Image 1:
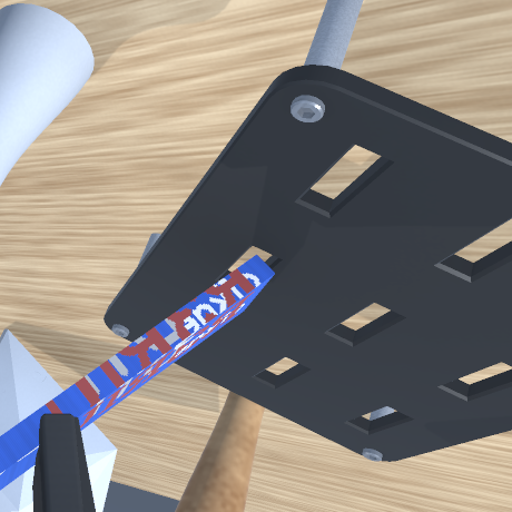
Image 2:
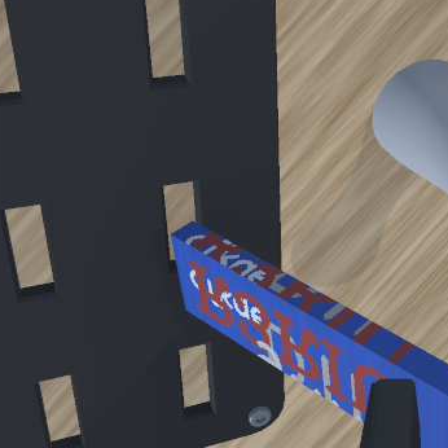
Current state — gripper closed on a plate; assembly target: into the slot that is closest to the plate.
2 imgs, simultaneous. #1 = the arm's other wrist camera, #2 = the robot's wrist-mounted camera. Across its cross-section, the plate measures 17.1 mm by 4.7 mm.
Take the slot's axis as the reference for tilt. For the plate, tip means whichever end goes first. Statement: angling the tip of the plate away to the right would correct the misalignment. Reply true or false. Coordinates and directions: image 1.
false
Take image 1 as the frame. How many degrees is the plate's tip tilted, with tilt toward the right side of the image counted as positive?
28°
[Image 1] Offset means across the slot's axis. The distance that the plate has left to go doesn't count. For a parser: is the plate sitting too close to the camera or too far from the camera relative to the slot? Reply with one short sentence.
It is too close to the camera.
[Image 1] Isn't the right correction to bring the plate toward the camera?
No
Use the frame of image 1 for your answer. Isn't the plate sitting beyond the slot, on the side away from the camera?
No
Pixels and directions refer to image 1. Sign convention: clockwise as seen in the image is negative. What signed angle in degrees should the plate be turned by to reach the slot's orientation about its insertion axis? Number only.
-5
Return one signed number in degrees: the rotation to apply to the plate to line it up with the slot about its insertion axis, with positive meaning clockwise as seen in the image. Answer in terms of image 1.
5
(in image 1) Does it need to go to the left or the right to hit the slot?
left
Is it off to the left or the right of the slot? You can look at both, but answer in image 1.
right
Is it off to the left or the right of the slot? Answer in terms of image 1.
right
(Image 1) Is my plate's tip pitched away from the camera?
Yes.
